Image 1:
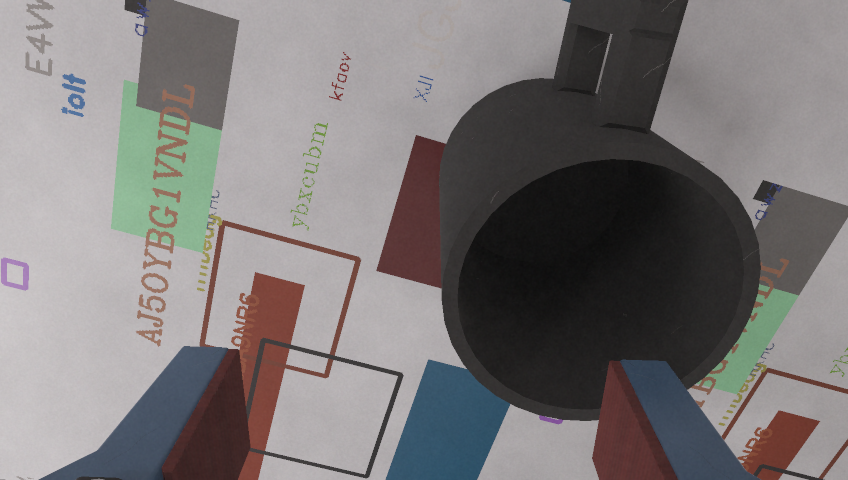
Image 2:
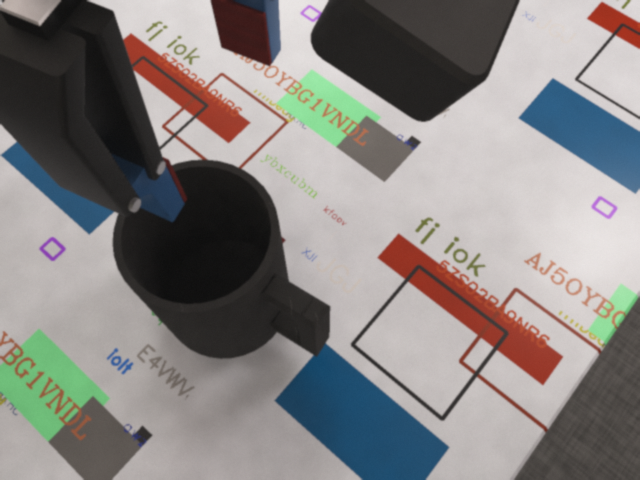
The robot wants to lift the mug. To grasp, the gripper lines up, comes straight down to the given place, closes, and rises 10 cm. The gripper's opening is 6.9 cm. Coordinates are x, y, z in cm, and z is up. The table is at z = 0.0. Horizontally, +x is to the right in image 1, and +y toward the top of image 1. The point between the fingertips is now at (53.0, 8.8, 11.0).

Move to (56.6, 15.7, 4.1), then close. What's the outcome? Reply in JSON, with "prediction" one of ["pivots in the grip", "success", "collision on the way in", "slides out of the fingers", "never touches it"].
{"prediction": "success"}

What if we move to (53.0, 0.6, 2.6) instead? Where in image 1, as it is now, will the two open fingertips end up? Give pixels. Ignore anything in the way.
(336, 430) and (517, 435)

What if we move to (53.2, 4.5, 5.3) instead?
(320, 390) and (541, 397)

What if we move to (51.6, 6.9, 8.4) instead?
(227, 393) and (505, 402)
